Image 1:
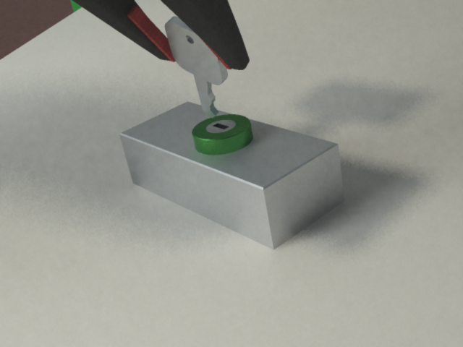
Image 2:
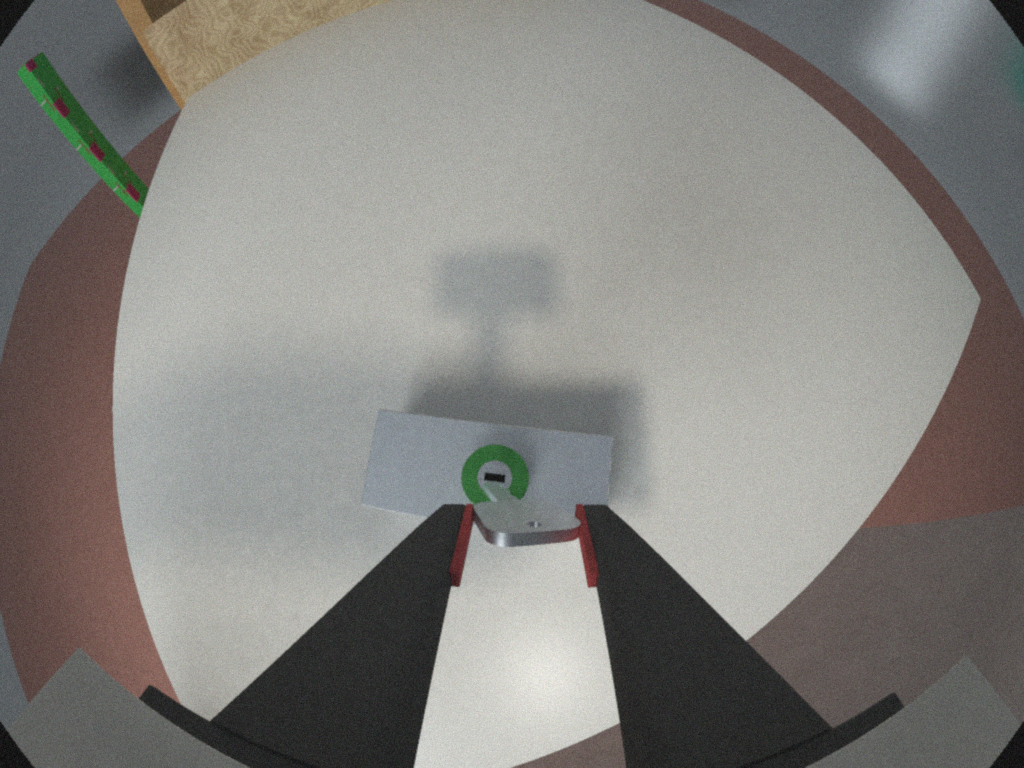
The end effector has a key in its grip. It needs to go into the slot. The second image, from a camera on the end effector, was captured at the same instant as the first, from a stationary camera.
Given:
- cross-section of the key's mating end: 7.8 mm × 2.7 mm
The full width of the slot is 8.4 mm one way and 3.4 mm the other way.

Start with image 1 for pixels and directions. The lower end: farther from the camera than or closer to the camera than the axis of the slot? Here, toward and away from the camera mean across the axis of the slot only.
closer
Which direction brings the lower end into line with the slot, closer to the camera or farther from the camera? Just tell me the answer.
farther
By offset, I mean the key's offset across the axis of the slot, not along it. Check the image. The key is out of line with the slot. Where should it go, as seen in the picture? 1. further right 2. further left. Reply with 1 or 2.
1
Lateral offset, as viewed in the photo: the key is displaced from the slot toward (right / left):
Left
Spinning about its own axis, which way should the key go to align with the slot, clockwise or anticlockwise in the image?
It should go clockwise.
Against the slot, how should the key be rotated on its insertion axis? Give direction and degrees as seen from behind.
Clockwise 6°
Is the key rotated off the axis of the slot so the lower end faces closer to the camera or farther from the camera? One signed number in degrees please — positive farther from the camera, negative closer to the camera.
27
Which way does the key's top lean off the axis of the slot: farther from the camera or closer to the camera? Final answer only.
closer
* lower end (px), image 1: (212, 115)
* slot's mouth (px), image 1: (220, 126)
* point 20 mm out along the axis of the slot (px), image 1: (212, 85)
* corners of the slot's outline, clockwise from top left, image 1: (212, 125), (217, 123), (229, 126), (224, 129)
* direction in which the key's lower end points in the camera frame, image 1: [0.13, 0.57, 0.81]
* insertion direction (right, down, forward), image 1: [0.17, 0.87, 0.46]
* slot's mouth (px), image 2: (494, 477)
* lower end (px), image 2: (491, 484)
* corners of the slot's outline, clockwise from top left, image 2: (484, 472), (505, 474), (504, 483), (483, 480)
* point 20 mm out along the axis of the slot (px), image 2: (490, 472)
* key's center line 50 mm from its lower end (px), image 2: (536, 533)
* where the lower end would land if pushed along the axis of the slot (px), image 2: (493, 486)
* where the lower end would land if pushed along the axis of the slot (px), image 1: (215, 129)
